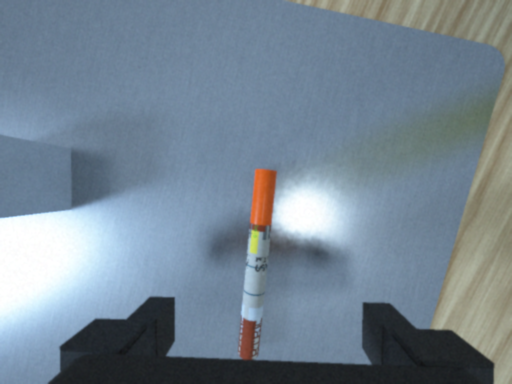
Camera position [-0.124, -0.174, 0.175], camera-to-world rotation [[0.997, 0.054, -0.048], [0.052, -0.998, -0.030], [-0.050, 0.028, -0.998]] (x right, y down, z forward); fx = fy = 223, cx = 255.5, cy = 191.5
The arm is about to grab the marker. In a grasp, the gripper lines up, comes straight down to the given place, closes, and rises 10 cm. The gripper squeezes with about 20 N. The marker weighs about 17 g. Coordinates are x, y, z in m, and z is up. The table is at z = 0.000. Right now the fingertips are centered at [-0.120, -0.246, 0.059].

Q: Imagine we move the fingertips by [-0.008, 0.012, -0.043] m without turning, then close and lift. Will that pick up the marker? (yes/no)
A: no

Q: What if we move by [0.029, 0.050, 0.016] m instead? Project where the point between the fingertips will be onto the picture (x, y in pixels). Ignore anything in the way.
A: [336, 239]

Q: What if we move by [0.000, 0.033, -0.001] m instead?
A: [270, 259]
